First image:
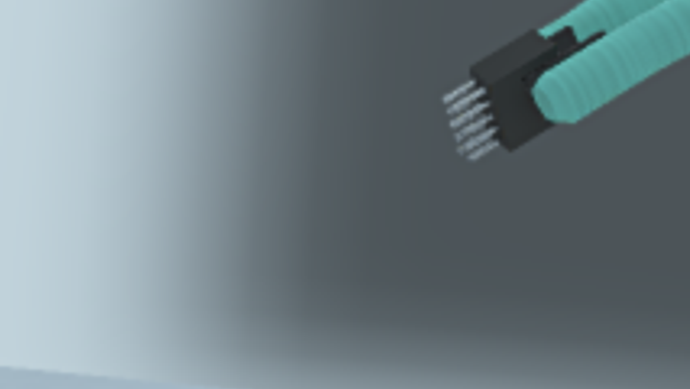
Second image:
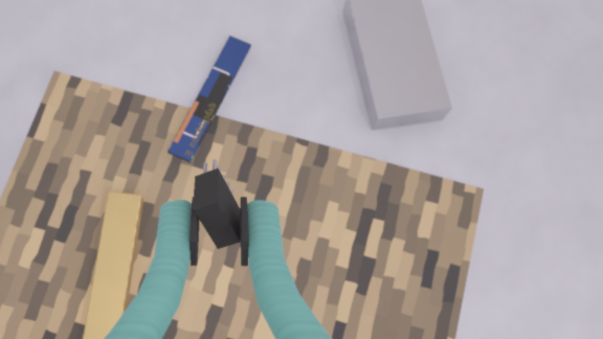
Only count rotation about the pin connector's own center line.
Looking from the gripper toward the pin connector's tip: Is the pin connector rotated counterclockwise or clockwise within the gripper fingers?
Counterclockwise
